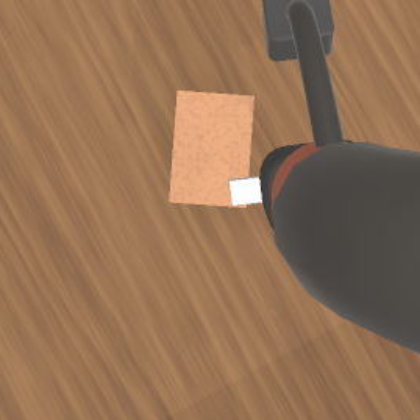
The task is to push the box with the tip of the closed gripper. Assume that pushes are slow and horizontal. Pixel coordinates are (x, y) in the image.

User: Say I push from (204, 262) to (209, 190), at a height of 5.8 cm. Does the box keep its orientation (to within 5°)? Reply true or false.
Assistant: true

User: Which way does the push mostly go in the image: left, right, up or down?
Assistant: up
